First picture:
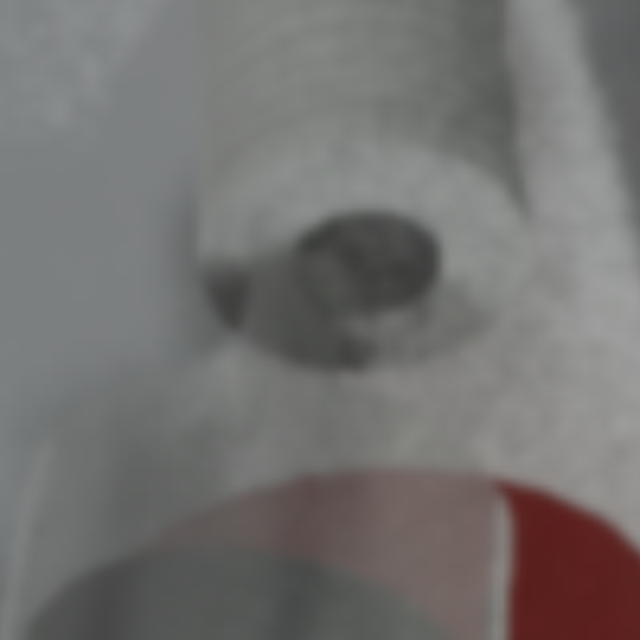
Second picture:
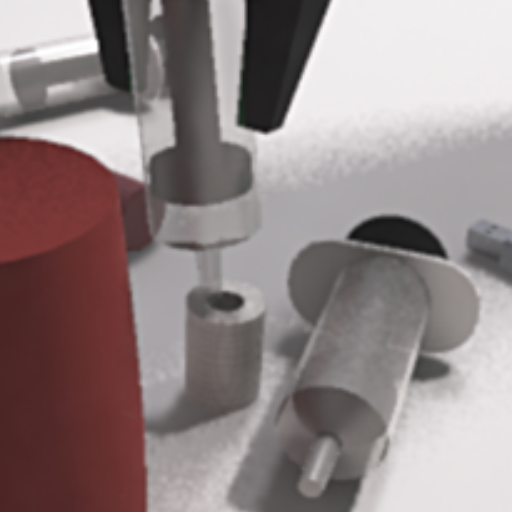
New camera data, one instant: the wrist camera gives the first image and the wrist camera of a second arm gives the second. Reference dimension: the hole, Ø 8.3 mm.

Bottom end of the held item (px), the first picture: (297, 276)
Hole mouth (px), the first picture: (365, 264)
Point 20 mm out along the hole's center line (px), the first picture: (384, 566)
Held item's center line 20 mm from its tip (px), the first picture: (260, 577)
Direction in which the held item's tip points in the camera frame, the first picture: [0.12, -0.79, 0.60]
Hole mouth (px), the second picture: (225, 301)
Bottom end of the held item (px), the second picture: (211, 294)
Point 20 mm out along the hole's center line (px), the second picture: (228, 221)
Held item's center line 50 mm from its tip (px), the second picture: (192, 77)
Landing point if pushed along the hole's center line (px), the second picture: (211, 296)
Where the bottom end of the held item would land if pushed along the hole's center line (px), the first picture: (297, 270)
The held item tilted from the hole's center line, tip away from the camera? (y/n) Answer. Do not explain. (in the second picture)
No
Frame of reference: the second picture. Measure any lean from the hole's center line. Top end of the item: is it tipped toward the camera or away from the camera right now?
away
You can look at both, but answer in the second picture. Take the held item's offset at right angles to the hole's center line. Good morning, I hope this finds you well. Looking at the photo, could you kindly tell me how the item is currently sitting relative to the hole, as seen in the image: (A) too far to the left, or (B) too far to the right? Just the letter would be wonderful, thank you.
A
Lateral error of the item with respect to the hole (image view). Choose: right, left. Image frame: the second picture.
Left
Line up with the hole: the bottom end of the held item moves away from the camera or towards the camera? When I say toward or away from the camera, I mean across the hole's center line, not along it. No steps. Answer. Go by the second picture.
Towards
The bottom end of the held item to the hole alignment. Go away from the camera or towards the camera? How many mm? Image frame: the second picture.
Towards, 1.7 mm
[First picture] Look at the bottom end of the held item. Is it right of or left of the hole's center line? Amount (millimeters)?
Left, 3.6 mm
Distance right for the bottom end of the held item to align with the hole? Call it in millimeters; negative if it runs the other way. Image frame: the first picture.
3.6
